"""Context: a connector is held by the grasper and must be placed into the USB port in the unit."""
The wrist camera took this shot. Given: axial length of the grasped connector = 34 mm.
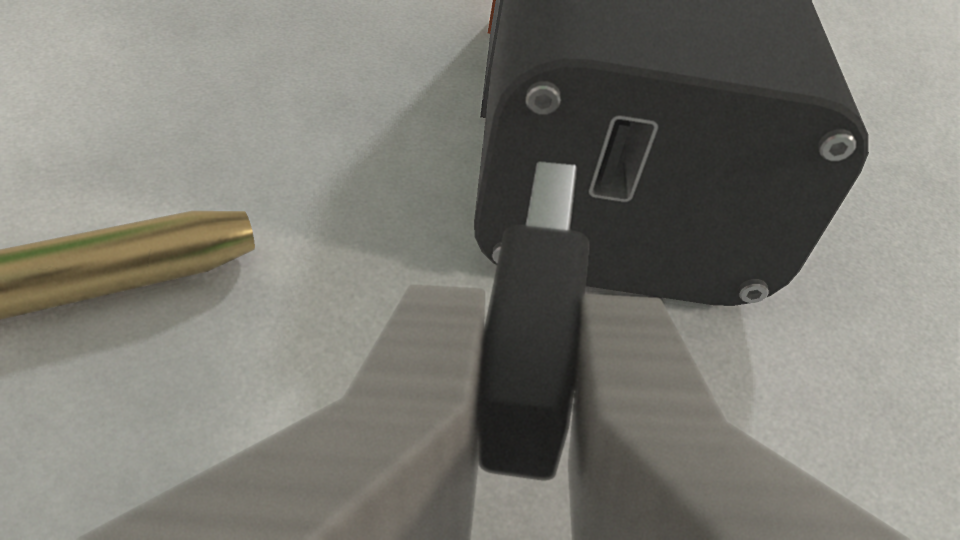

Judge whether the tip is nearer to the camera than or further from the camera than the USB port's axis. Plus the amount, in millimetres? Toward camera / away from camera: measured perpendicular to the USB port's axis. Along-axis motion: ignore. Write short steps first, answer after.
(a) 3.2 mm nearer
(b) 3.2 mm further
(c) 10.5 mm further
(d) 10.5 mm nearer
Tip at [553, 203], USB port at [622, 160]
Gap along the axis ≈ 11.4 mm
Pushed straight in, it lands at [554, 144]
Its miss has a component of 19.6 px nearer to the camera
Scale that way ≈ 6.2 px/mm
Offset = 19.6 / 6.2 = 3.2 mm
Answer: a
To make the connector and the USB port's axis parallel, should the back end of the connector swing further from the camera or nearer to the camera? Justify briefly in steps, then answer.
If it were straight, the connector would be seen about 41° from end-on
It's seen about 39° from end-on
Its back end leans 41 - 39 = 2° nearer to the camera, so its tip points further from the camera
Answer: Further
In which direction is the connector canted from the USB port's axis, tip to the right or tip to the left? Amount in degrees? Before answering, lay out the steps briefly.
Tip at [553, 203]
30 mm back along its center line: [524, 407]
If it were straight, that would be at [550, 415]
The difference has a component of 25.4 px to the left
At about 10.73 px/mm, that's 25.4 / 10.73 = 2.4 mm
Its back end leans asin(2.4 / 30) = 5° that way, so its tip points to the right
Answer: 5° right
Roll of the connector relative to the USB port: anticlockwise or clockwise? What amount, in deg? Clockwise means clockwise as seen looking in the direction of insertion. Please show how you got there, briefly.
Across its tip, its midline runs from [534, 201] to [572, 205]
Matched to the USB port, that would run from [534, 199] to [571, 207]
So it's rolled about 8° anticlockwise
Answer: 8° anticlockwise
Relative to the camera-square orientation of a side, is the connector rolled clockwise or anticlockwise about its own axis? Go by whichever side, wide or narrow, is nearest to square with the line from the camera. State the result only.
Anticlockwise
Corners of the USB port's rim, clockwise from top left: [615, 117], [655, 124], [628, 199], [591, 194]
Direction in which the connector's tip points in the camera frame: [0.16, -0.69, 0.70]
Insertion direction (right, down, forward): [0.07, -0.72, 0.69]
